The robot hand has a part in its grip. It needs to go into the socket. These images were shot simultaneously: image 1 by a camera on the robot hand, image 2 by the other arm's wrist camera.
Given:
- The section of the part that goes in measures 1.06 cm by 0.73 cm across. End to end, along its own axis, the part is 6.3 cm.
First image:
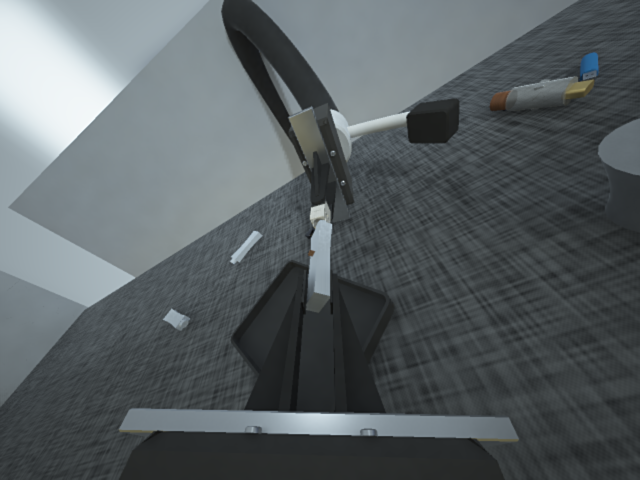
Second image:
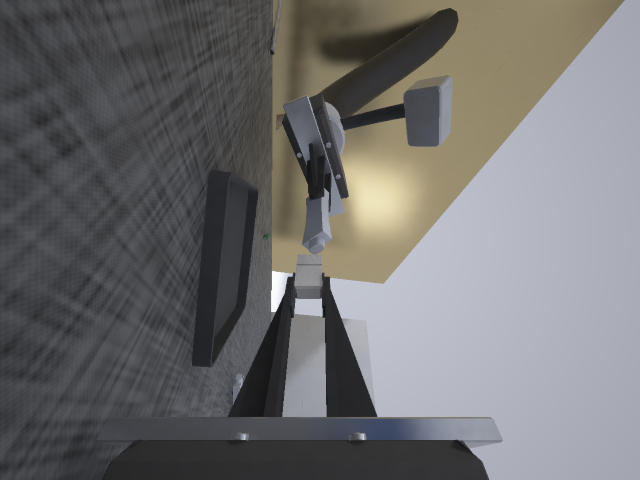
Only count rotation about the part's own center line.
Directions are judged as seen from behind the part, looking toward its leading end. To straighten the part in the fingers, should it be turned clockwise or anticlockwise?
Anticlockwise
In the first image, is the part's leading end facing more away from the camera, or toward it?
Away
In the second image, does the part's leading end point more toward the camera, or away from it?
Toward
